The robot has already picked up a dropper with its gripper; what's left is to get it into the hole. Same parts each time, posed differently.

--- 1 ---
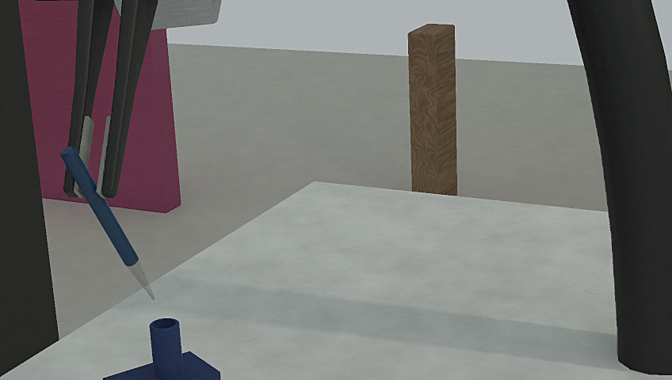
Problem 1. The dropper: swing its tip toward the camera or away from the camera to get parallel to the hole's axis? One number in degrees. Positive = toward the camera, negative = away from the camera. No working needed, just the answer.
15

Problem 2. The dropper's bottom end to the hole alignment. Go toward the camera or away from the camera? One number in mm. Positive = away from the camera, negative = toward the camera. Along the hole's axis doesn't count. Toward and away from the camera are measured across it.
-7.3

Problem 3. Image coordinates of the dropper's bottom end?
[154, 299]

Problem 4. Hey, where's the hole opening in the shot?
[164, 323]

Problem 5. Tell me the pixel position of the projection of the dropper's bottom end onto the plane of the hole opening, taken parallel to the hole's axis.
[155, 319]

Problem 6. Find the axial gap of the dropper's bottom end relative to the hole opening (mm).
12.0 mm

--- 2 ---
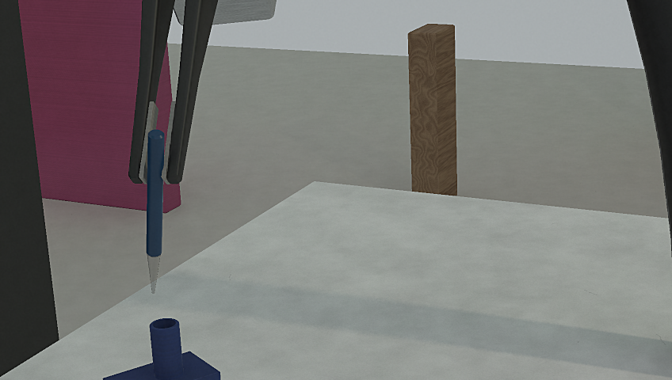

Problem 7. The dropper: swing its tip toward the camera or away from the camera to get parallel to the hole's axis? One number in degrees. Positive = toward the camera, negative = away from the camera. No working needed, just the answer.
20

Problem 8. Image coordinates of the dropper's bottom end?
[153, 292]

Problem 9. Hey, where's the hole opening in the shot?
[164, 323]

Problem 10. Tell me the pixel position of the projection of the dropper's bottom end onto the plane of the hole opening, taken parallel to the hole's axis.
[156, 324]

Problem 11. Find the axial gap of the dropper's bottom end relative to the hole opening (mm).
18.5 mm

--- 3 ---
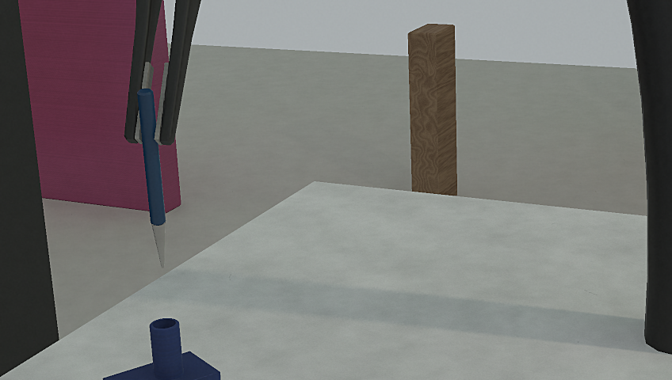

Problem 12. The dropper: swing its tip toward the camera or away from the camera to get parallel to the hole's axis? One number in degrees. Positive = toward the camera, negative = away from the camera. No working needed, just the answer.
10

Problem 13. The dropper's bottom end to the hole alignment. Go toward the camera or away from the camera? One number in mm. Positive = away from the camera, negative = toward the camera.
-10.0

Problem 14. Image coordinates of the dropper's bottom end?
[162, 267]

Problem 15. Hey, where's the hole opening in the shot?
[164, 323]

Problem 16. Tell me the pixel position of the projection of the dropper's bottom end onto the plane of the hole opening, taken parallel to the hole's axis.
[167, 316]

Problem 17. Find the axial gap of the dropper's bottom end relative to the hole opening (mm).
29.0 mm

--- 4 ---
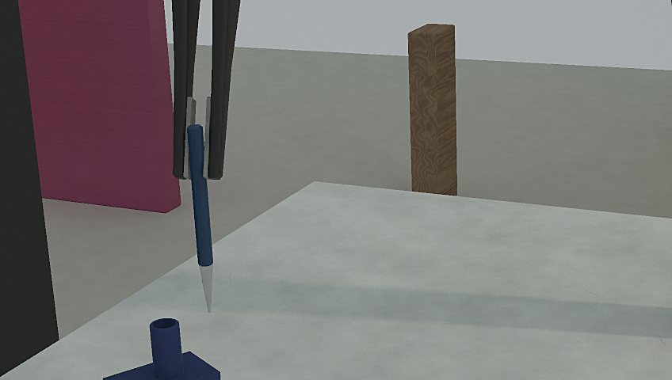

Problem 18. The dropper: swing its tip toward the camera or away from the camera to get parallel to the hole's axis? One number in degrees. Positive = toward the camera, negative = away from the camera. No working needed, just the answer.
0

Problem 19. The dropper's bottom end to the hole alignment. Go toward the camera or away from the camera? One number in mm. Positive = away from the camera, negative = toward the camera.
6.6

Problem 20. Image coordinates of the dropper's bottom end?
[209, 312]

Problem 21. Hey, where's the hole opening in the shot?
[164, 323]

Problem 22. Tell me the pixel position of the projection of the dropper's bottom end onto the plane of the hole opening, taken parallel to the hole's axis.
[210, 324]

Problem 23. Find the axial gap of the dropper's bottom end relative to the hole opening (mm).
6.8 mm

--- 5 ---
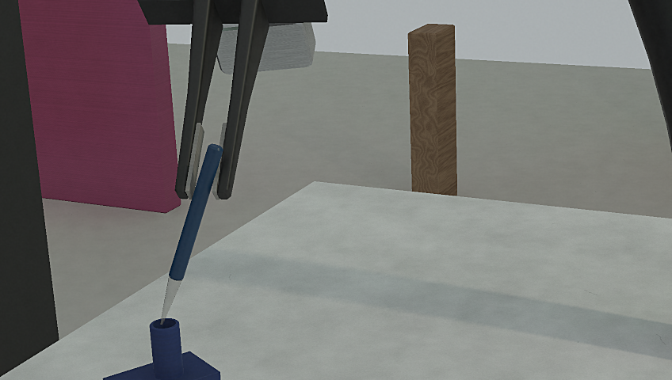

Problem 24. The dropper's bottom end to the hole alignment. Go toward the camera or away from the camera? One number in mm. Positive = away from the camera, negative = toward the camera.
4.2

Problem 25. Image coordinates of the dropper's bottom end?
[161, 324]

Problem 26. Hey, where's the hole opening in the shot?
[164, 323]

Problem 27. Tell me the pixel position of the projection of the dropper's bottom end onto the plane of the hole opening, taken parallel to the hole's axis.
[161, 327]

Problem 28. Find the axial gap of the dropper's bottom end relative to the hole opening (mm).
1.7 mm

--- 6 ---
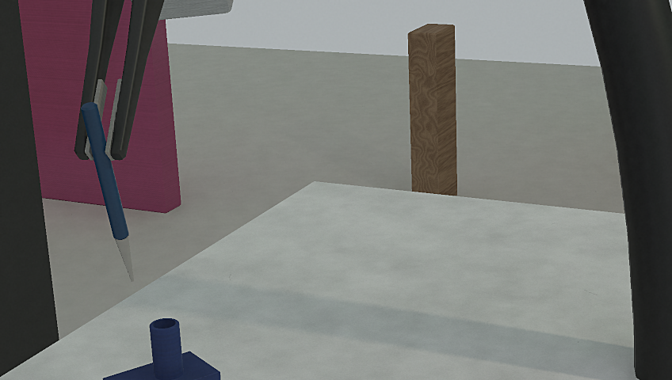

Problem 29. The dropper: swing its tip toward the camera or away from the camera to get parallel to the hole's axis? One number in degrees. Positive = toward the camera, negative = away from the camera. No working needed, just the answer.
11

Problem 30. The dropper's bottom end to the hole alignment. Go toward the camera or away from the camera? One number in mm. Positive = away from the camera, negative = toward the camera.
4.7

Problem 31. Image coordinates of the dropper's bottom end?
[132, 280]

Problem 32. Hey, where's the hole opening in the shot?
[164, 323]

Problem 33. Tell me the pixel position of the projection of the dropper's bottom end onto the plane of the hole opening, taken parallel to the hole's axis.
[137, 330]

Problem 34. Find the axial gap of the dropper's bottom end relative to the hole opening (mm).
28.5 mm

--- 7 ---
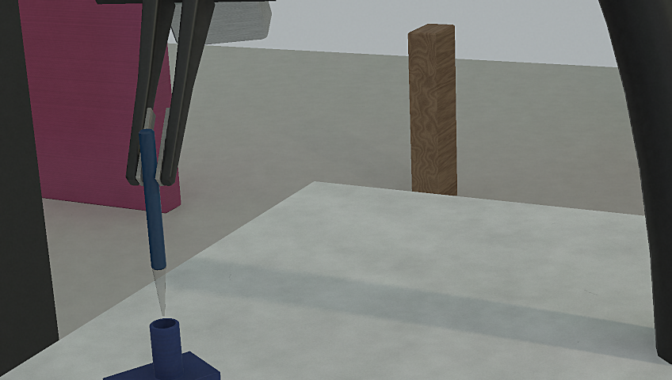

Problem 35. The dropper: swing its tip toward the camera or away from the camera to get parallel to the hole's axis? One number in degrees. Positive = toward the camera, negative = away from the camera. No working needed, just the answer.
0

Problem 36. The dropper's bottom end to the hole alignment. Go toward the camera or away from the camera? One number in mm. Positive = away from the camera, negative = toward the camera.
0.0

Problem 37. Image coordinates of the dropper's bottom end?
[163, 315]

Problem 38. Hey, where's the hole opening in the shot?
[164, 323]

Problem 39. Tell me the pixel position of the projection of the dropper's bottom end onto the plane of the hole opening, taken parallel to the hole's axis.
[164, 323]

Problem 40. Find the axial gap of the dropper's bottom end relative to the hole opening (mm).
4.8 mm

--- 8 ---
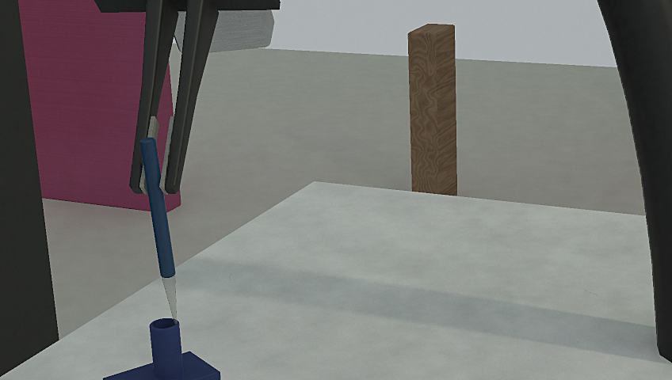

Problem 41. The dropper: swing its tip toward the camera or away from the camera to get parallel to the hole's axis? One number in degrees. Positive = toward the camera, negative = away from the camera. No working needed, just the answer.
-1

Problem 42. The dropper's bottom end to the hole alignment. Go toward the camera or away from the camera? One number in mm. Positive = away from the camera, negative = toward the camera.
1.4

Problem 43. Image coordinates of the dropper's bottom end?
[175, 323]

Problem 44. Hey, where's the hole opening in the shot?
[164, 323]

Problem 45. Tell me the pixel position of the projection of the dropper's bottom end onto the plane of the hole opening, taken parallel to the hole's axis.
[175, 323]

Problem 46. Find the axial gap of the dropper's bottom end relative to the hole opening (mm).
0.2 mm
